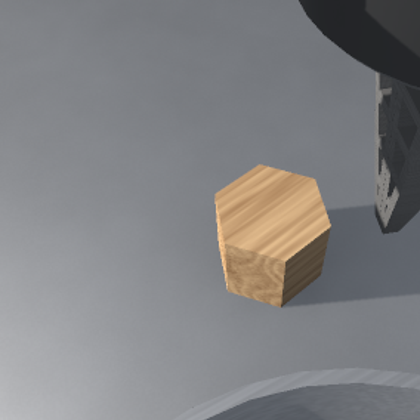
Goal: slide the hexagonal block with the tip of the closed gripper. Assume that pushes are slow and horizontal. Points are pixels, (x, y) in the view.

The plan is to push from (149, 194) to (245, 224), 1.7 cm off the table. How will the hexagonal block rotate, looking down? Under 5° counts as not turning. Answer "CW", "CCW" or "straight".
straight
